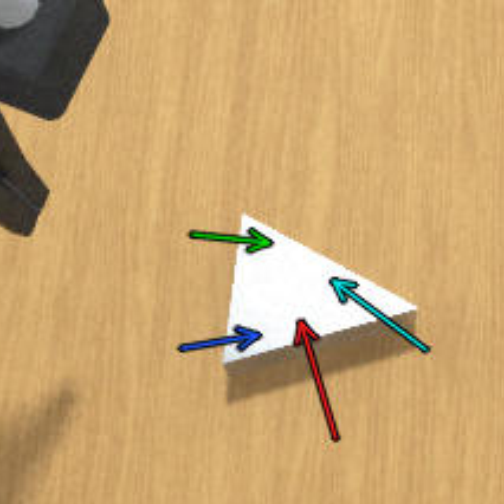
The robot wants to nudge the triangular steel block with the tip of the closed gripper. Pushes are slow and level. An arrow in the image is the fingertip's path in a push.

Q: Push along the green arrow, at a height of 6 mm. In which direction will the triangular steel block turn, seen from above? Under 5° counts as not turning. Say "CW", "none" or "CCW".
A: CW
